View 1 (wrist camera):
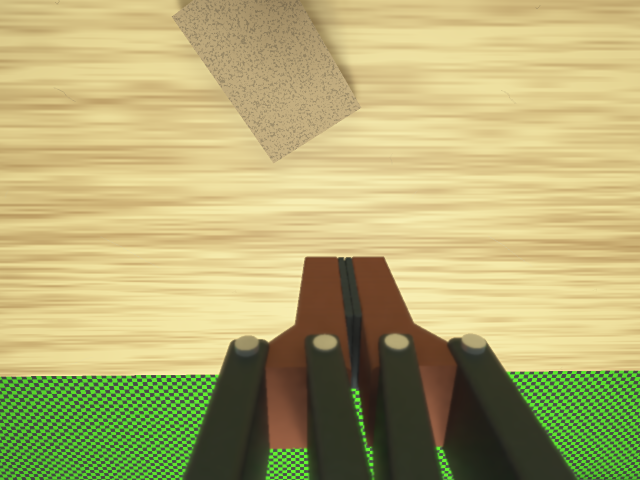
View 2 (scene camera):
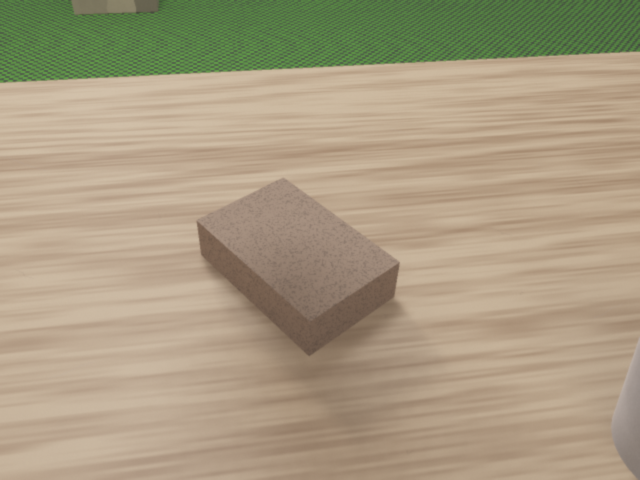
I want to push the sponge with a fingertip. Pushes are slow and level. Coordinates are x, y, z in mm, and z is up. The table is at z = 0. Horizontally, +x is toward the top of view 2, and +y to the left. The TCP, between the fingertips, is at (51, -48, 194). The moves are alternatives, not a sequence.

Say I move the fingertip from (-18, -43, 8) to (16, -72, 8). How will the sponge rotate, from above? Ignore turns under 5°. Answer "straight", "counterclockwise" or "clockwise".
clockwise

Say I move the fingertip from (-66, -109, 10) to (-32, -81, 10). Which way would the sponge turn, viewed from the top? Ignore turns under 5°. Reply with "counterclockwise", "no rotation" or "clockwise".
clockwise

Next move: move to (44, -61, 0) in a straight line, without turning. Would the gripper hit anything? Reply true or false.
true
